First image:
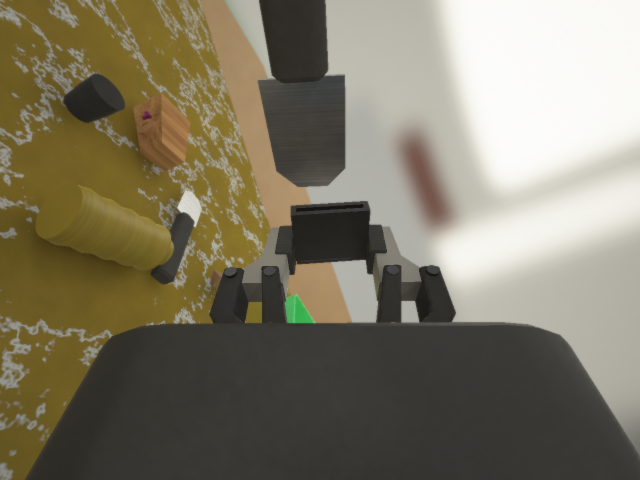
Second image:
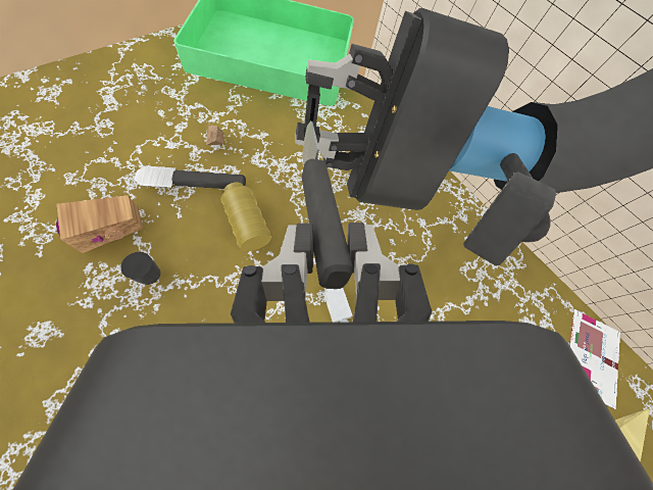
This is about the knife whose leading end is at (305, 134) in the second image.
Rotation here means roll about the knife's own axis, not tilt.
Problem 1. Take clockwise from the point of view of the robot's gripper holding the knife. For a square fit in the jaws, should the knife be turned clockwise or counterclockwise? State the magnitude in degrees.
15° counterclockwise
